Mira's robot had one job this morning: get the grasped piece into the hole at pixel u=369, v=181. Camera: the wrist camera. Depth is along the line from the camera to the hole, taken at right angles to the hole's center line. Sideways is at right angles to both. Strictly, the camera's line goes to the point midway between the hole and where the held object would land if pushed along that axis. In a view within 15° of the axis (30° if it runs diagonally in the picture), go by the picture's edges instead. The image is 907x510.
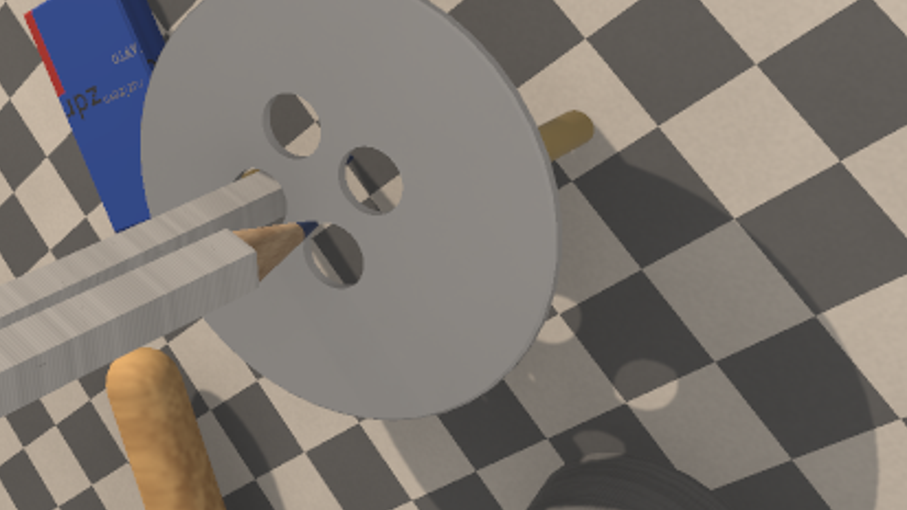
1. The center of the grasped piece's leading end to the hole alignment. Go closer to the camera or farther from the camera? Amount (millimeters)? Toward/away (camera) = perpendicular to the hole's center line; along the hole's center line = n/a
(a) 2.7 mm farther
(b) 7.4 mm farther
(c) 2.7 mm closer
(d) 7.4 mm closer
b

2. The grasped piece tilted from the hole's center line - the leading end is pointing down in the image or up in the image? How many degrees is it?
down, 0.7 degrees

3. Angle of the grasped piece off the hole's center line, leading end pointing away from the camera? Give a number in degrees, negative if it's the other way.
0.6
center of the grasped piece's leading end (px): (315, 223)
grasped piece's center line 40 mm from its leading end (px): (96, 327)
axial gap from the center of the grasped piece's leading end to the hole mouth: 23.7 mm
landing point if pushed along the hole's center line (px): (417, 172)
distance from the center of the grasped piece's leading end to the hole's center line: 7.6 mm
